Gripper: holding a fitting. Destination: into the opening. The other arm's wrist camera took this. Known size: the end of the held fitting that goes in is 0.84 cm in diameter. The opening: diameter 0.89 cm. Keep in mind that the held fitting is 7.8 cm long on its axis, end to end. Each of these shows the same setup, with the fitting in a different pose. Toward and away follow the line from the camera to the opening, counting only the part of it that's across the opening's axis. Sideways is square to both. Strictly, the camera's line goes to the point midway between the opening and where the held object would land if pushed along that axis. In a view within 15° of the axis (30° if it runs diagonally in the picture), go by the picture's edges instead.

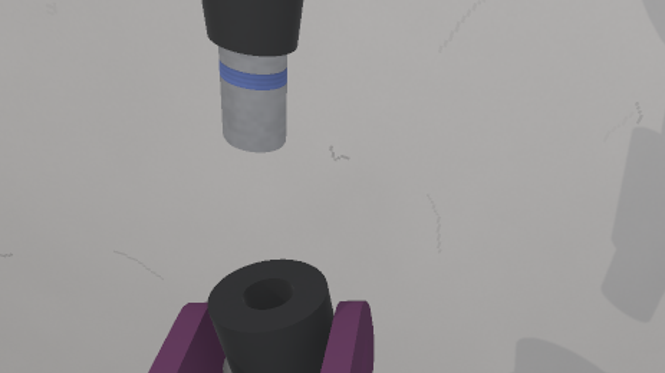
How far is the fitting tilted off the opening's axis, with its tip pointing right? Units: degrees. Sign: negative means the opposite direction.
-12
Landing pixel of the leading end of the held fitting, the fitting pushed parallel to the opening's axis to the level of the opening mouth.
(297, 304)

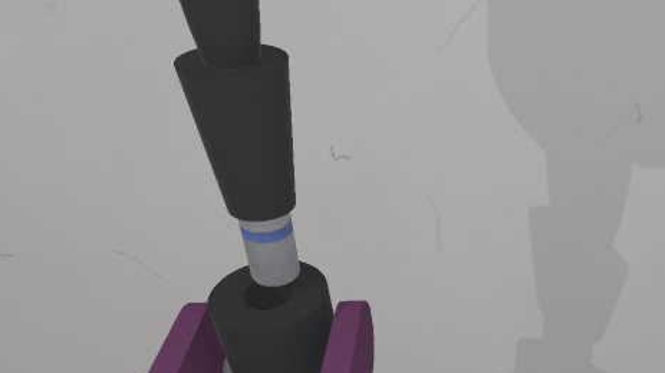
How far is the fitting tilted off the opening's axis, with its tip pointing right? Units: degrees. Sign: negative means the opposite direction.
-3
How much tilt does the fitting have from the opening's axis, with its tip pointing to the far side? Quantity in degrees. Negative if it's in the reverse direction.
-1
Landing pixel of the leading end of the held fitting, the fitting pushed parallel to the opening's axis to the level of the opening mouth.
(278, 282)

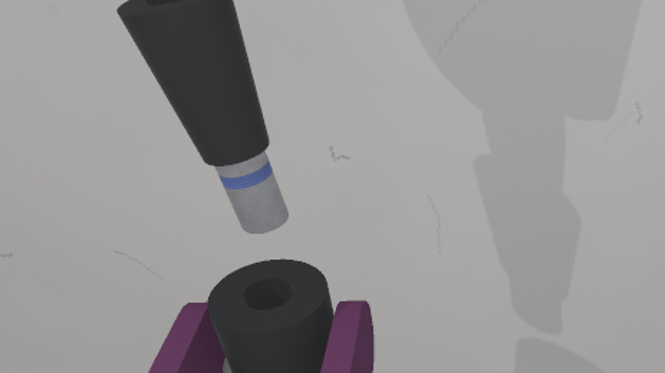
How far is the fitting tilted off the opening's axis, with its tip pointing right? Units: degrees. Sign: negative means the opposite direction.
7
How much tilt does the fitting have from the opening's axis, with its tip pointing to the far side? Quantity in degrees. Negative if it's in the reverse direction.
-3
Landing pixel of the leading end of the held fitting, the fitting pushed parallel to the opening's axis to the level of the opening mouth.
(277, 264)

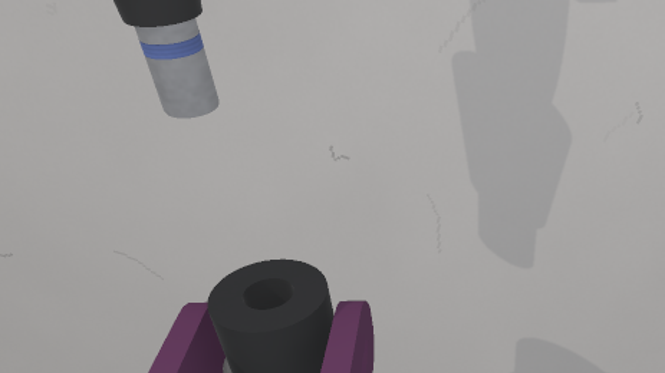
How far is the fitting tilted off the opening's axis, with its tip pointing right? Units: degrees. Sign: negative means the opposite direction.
0
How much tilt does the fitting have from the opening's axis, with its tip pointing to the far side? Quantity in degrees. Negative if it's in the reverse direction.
0
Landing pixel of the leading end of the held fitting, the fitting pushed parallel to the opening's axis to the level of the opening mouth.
(240, 259)

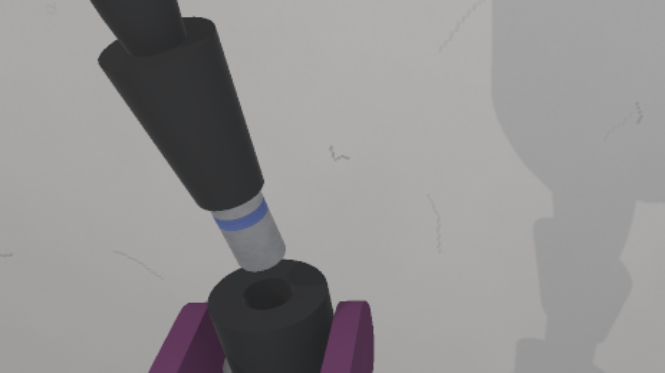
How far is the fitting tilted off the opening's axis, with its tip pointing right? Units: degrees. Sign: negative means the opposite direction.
9
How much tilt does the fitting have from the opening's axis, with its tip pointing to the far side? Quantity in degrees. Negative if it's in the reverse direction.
2
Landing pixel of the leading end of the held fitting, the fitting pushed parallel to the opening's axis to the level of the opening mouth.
(271, 286)

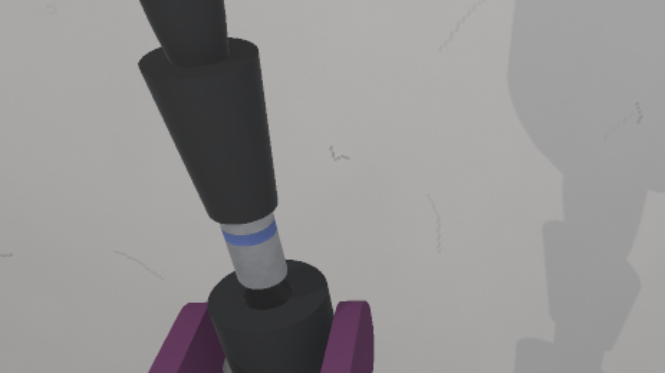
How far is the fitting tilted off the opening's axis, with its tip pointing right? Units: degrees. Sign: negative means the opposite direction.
0
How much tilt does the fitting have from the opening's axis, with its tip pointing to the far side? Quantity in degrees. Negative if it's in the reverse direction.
0
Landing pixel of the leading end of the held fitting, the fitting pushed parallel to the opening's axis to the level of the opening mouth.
(268, 293)

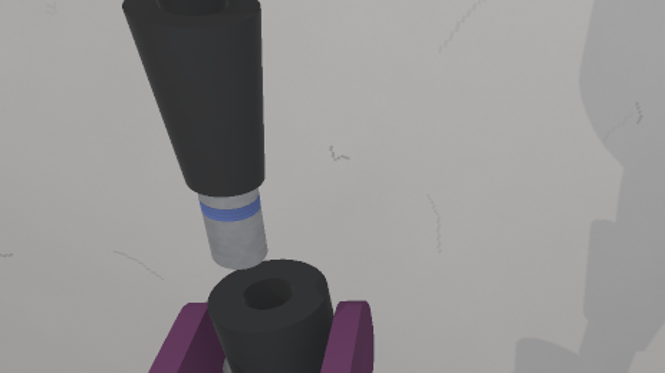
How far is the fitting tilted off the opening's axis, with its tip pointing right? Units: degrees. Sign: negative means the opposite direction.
-5
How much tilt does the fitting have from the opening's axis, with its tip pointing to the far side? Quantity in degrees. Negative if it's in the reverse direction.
3
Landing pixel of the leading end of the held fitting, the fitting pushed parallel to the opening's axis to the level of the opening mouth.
(258, 312)

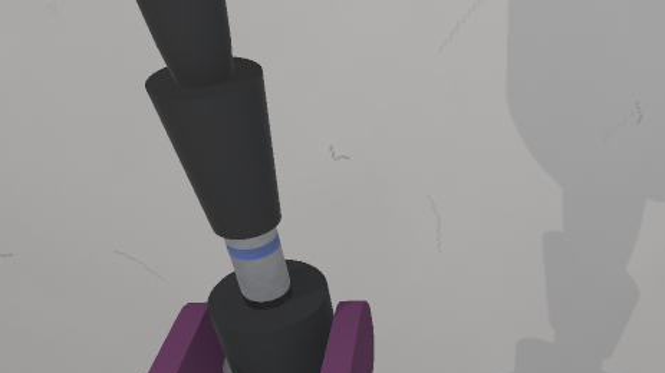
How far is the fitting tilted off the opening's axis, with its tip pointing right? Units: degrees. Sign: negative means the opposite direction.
0
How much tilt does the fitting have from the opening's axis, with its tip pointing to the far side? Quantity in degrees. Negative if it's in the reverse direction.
0
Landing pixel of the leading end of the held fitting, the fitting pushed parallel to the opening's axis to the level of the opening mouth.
(268, 293)
